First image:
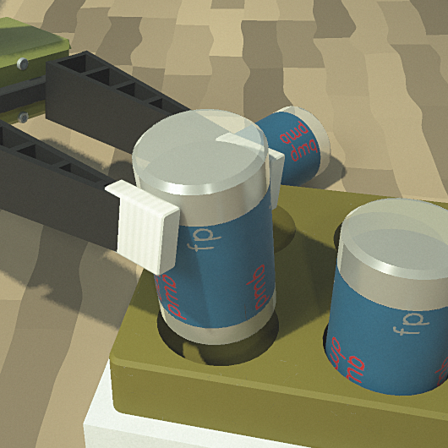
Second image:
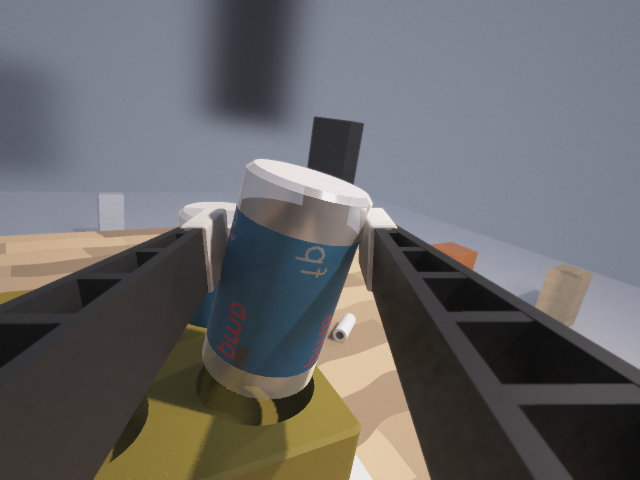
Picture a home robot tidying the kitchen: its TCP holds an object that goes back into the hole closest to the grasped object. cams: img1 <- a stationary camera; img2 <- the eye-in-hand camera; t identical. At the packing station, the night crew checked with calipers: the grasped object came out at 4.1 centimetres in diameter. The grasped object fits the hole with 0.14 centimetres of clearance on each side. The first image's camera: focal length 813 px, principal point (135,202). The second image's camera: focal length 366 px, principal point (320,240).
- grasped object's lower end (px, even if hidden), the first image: (217,302)
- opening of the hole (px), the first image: (217,321)
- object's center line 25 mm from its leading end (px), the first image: (211,253)
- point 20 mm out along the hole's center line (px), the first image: (218,278)
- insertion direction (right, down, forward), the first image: [0.04, 0.82, 0.57]
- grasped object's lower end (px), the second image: (257,361)
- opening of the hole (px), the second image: (257,379)
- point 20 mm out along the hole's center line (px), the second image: (262,334)
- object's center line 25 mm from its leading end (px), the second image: (275,303)
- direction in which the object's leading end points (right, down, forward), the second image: [-0.29, 0.91, 0.29]
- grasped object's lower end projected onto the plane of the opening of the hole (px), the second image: (255,380)
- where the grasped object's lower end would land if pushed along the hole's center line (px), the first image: (217,320)

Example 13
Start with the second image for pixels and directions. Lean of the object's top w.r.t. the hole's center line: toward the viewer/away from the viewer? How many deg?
1.0° toward

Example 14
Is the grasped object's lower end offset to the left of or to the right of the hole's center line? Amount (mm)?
0 mm

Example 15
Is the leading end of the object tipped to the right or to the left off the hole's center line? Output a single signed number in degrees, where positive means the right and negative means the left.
-8.7
